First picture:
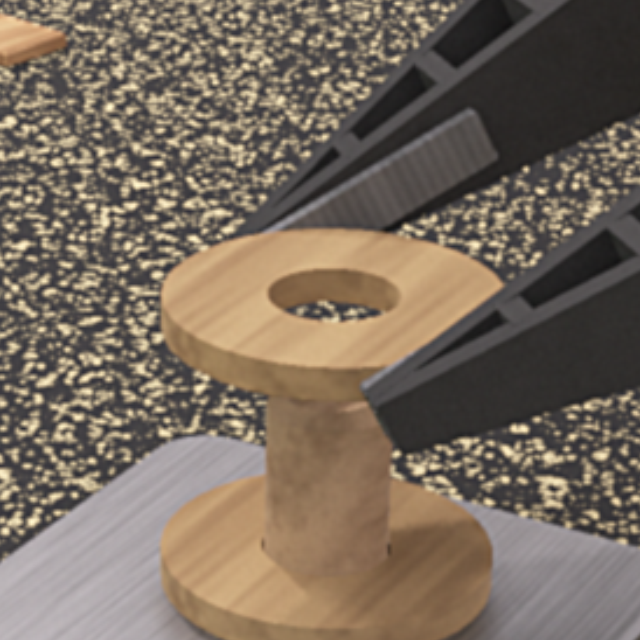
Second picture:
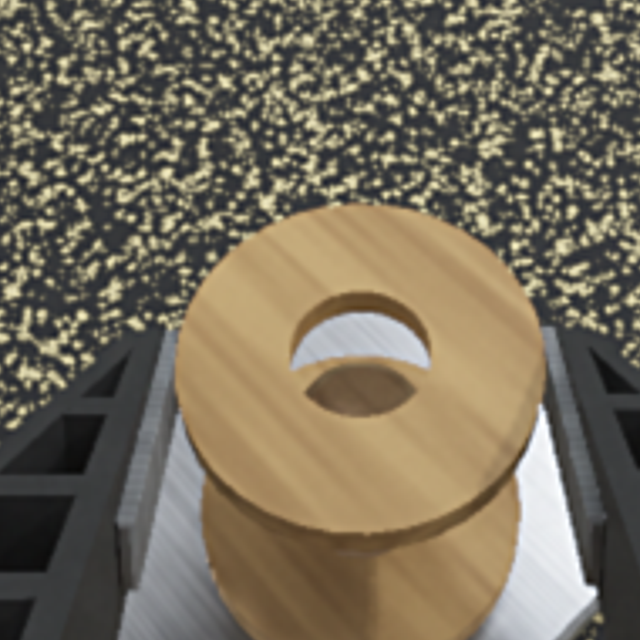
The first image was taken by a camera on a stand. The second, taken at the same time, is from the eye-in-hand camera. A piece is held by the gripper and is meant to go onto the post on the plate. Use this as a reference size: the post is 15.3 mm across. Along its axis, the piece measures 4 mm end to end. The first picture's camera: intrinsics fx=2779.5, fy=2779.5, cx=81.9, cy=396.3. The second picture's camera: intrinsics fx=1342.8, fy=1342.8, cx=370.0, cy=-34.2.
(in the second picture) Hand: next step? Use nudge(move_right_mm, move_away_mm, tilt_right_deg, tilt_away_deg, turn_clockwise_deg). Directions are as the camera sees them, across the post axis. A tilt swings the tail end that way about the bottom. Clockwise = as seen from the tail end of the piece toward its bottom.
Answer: nudge(0.0, 0.1, 0, 0, 0)
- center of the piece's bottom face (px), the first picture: [333, 328]
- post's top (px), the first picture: [330, 391]
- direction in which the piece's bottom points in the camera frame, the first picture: [0.01, 0.90, 0.43]
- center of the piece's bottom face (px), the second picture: [360, 373]
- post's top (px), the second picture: [360, 410]
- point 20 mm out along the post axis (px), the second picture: [360, 312]
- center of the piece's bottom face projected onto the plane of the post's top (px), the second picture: [360, 411]
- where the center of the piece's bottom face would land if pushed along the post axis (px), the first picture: [331, 390]
